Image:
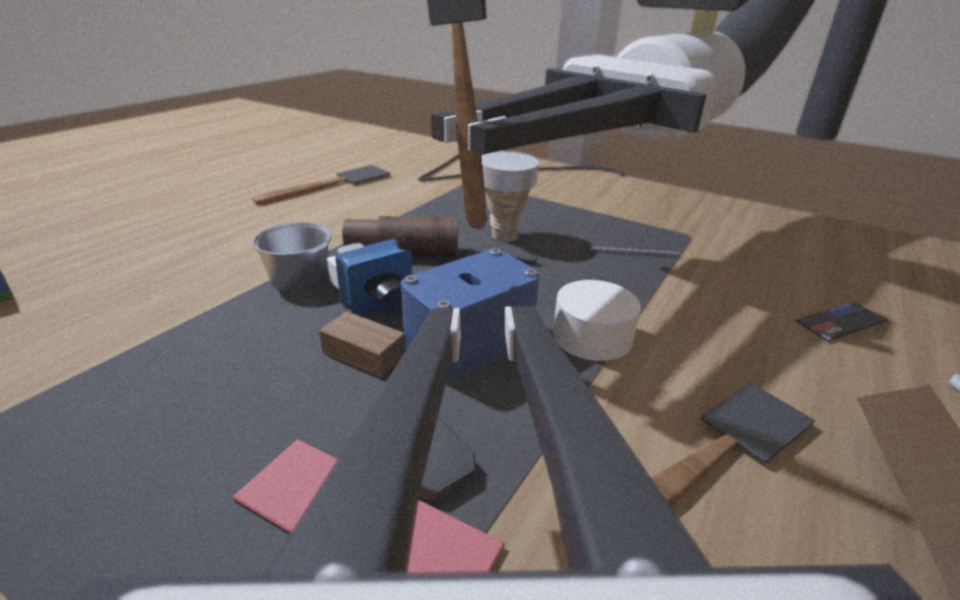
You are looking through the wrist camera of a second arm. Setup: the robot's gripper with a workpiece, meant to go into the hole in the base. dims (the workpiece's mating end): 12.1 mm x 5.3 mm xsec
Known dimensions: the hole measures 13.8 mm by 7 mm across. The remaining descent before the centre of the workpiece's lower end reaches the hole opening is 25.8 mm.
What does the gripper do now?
Tilt the workpiece's top 7° right and 5° towards the camera, pivoting on its lower end. Twist it 8° clockwise, as seen from its top. Move the workpiece 2.8 mm left and 2.6 mm towards the camera. Then guide it straight in.
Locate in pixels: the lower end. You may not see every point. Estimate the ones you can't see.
[477, 227]
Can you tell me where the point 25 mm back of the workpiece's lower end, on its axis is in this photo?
[472, 173]
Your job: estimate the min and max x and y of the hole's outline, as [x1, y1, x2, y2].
[458, 272, 481, 285]
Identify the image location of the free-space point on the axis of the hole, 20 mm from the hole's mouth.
[470, 241]
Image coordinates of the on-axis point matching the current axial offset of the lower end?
[471, 229]
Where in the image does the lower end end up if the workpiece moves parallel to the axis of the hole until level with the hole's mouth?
[475, 276]
